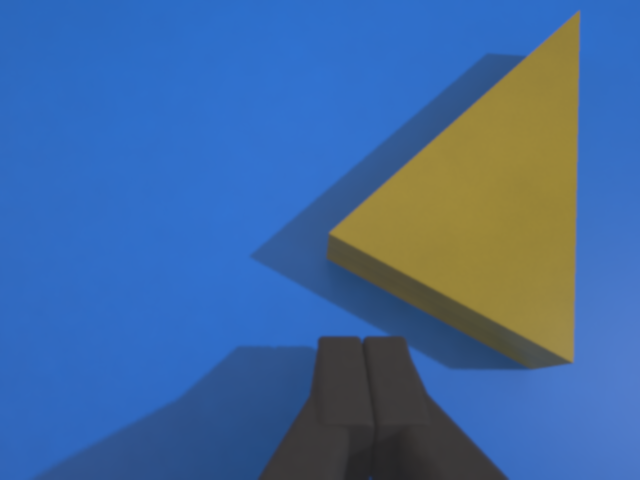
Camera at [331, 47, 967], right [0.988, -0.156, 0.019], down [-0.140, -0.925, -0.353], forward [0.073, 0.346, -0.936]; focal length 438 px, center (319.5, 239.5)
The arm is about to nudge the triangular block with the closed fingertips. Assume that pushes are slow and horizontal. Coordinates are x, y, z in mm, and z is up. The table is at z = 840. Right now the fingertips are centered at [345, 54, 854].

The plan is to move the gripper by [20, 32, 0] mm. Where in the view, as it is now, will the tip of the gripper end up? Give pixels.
[409, 237]

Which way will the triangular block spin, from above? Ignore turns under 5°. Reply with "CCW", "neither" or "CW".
CW
